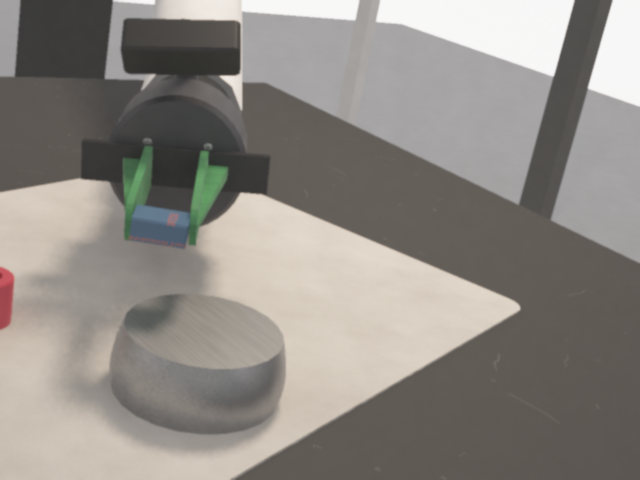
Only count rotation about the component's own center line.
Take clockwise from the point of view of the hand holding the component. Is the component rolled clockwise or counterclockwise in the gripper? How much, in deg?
counterclockwise, 4 degrees
